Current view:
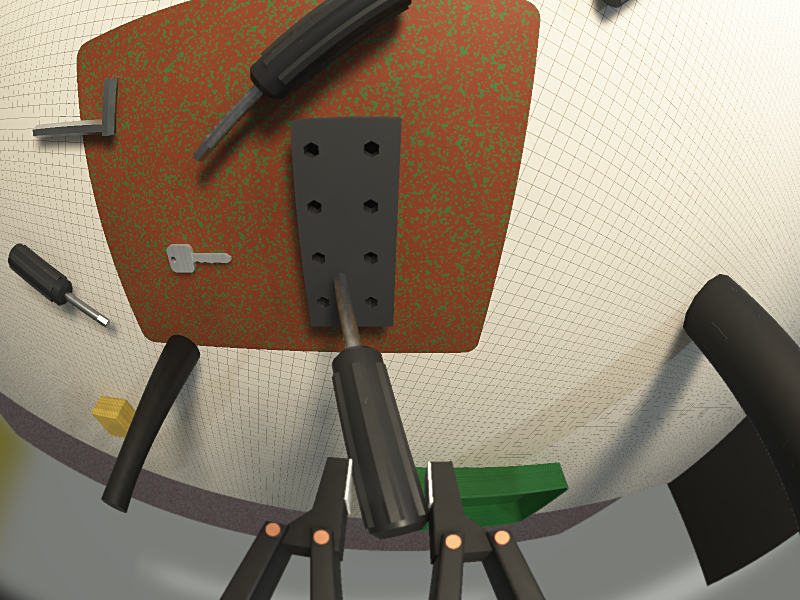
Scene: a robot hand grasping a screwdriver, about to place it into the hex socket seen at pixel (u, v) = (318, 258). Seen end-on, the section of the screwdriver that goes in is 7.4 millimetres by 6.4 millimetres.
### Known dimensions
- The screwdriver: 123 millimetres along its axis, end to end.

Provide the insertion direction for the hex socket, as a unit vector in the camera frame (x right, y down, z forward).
[-0.06, -0.58, 0.81]
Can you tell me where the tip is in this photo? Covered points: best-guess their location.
(339, 277)
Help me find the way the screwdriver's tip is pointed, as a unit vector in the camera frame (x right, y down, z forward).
[-0.26, -0.75, 0.60]
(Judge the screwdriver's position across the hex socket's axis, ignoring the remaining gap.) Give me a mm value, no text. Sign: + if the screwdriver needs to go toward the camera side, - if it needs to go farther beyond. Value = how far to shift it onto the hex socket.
6.4
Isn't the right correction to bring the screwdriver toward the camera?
Yes
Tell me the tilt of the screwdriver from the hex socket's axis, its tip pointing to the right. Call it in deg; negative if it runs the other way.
-16
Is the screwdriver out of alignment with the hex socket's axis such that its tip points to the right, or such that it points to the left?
left
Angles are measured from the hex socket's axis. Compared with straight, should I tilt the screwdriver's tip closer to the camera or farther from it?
Farther from the camera.
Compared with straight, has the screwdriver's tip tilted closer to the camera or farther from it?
Closer to the camera.
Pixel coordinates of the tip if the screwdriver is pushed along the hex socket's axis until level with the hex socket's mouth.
(339, 274)
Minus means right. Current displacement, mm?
-12.7 mm
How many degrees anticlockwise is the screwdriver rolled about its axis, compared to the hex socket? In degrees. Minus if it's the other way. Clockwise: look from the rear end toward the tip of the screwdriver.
0
